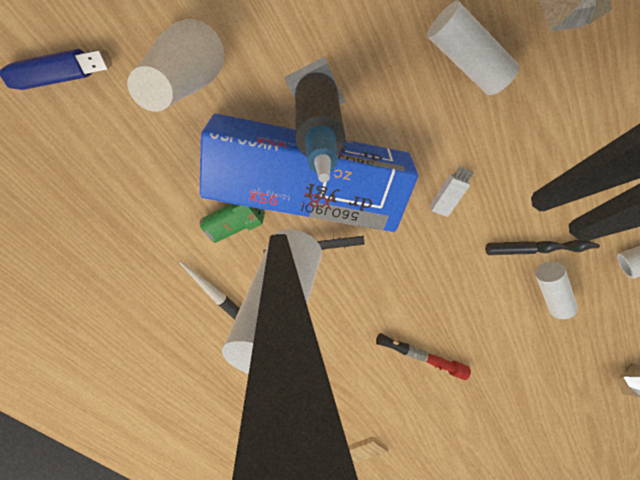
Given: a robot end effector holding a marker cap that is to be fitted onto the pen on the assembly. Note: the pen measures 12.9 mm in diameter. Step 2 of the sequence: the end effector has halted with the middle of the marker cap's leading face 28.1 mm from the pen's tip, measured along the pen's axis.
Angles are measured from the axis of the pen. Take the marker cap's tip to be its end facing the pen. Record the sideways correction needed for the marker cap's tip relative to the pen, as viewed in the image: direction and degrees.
Left, 15.1°
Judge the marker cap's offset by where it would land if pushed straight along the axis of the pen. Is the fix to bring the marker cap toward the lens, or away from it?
Toward the lens, 8 mm.
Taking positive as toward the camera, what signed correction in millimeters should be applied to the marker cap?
+8 mm
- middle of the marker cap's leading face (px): x=296, y=248
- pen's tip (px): x=324, y=178
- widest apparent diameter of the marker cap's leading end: 53 px
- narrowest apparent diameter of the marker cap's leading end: 36 px
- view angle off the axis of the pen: 34.9°
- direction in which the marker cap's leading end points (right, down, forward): [0.22, -0.69, 0.70]
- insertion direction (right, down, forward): [-0.04, -0.69, 0.72]
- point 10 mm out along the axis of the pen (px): x=325, y=194
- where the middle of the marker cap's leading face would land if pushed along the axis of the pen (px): x=296, y=196
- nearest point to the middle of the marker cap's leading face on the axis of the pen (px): x=328, y=229
